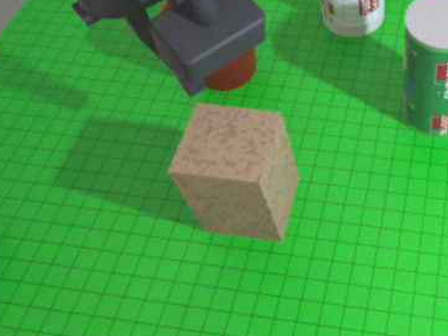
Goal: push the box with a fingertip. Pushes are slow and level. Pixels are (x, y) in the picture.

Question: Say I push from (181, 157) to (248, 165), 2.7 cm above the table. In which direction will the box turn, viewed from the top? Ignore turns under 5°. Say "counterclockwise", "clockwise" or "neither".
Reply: clockwise

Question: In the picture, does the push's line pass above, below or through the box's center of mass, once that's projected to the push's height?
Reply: Above it

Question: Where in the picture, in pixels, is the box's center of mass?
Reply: (241, 175)

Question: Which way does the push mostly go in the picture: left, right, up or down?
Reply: right
